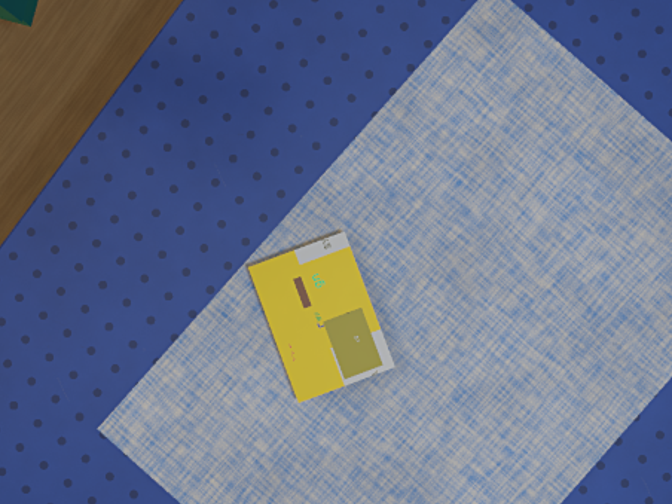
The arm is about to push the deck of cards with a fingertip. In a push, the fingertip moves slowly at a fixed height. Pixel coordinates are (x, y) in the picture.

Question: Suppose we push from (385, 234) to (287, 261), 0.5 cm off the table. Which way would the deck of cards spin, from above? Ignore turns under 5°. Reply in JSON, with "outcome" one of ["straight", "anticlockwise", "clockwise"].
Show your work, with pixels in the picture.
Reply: In the picture, it goes mostly left.
The center of mass is at (322, 316).
The push's line passes above the center of mass.
Pushing left, above the center of mass, turns it counterclockwise.
Answer: {"outcome": "anticlockwise"}
